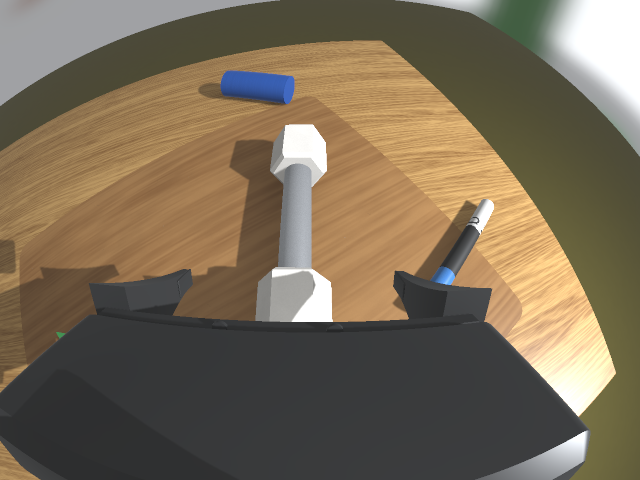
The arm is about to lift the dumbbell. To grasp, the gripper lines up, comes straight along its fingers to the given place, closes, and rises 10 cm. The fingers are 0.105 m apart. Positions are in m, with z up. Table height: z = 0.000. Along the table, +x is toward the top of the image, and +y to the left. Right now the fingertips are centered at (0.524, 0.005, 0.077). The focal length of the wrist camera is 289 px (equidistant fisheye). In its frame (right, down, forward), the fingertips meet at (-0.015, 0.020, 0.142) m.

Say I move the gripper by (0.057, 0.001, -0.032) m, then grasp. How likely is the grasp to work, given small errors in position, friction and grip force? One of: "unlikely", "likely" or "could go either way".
unlikely
